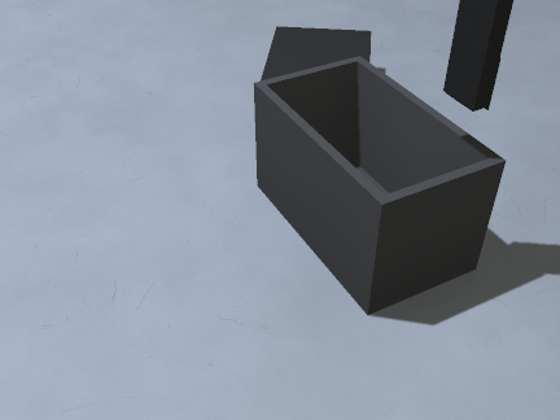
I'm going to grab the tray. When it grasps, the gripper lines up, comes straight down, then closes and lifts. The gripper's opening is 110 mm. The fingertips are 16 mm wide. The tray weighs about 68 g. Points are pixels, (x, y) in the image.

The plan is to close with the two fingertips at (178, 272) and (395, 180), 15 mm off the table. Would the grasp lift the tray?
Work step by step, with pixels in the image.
Way in: a finger hits the tray at (421, 108).
Answer: No.
